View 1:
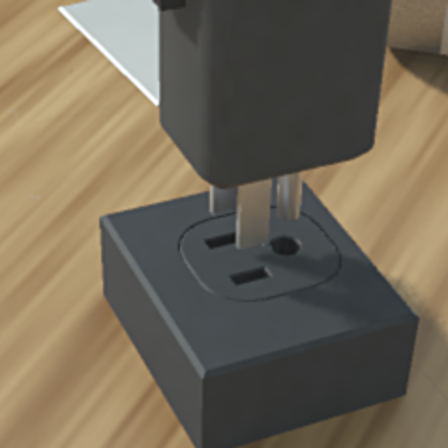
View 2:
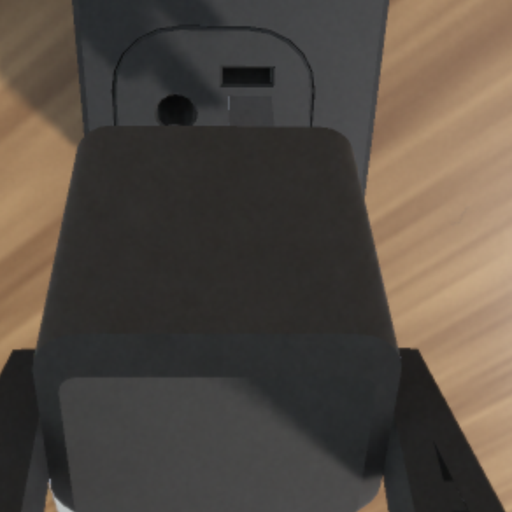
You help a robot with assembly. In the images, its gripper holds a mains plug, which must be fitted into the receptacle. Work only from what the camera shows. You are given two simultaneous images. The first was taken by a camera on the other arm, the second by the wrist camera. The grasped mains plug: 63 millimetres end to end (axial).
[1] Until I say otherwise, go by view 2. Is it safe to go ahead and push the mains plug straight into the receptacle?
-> Yes. It's lined up and straight, so guide it straight in.
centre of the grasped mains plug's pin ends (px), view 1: (261, 222)
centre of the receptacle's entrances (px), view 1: (260, 251)
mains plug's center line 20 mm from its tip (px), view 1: (266, 134)
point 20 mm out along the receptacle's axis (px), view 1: (264, 168)
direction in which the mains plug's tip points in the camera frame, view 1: [-0.05, 0.70, 0.71]
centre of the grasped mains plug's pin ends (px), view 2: (214, 136)
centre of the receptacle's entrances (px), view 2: (213, 113)
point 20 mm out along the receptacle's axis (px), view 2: (214, 181)
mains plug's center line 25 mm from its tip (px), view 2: (215, 233)
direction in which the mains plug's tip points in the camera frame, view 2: [-0.02, -0.63, 0.78]
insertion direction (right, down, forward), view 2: [-0.03, -0.62, 0.78]
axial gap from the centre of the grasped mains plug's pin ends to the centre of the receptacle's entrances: 7.5 mm
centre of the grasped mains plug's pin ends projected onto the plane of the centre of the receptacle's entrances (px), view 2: (214, 112)
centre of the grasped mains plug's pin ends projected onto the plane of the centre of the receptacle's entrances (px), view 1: (259, 252)
